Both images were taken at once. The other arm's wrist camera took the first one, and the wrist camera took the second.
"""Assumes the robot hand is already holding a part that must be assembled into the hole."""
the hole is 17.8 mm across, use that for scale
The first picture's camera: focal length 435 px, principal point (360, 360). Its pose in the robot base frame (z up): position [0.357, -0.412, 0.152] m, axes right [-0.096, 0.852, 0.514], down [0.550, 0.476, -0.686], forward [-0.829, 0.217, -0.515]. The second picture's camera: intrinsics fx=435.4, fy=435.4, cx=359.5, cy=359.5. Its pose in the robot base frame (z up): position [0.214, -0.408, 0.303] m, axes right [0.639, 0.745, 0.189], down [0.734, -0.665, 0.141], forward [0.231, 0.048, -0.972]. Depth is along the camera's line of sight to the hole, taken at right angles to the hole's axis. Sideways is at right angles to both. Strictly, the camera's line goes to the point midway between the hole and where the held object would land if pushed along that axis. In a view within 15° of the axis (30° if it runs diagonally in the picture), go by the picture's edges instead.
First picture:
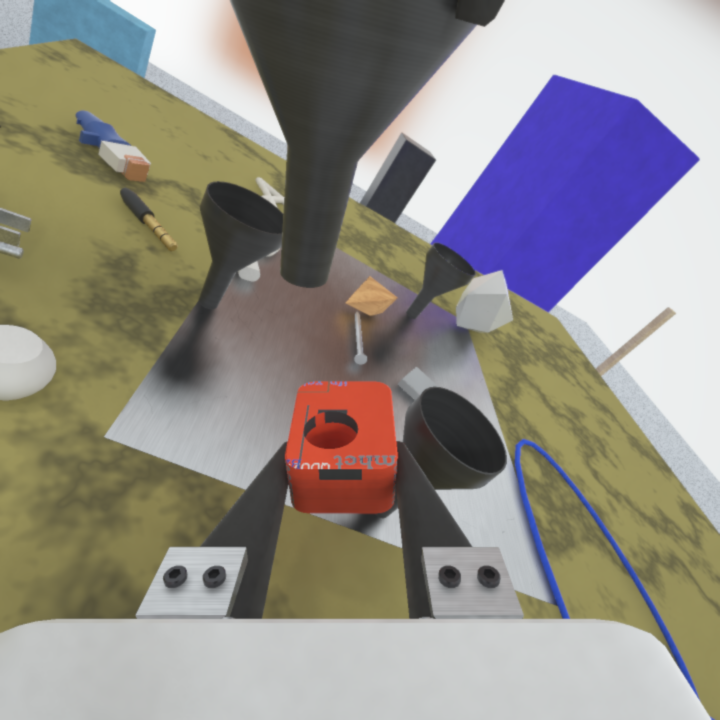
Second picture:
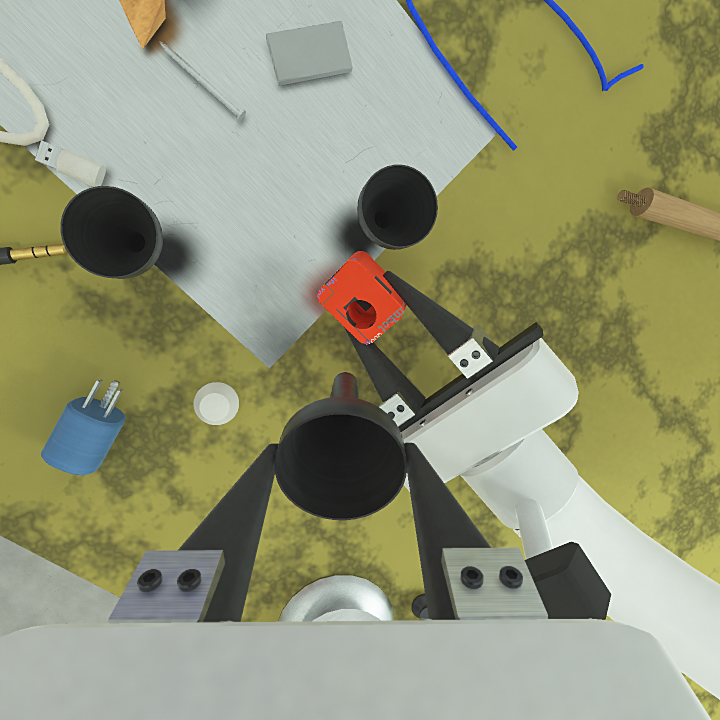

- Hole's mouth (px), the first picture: (330, 429)
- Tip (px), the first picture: (304, 274)
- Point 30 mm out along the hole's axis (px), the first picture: (327, 351)
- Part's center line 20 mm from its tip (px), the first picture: (317, 188)
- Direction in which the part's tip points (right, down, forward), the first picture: [-0.22, 0.75, 0.63]
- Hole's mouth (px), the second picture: (361, 314)
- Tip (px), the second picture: (345, 382)
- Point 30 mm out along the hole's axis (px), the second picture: (348, 336)
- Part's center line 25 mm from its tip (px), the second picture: (343, 410)
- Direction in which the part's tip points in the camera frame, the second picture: [-0.01, -0.40, 0.91]
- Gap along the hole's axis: 57.9 mm
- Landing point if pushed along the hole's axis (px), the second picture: (370, 331)
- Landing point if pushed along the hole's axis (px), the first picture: (317, 454)
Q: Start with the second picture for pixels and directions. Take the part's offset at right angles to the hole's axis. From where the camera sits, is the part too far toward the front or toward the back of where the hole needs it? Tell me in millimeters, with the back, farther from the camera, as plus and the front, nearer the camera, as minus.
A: +6.7 mm
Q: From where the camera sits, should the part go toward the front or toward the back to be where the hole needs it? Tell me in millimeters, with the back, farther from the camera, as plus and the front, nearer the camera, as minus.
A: -6.7 mm
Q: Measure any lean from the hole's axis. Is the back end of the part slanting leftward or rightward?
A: It slants rightward.
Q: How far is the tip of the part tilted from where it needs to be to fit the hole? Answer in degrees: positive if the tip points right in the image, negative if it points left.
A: -10°
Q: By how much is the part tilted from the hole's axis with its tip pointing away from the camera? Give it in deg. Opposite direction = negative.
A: +10
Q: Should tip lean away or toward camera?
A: toward
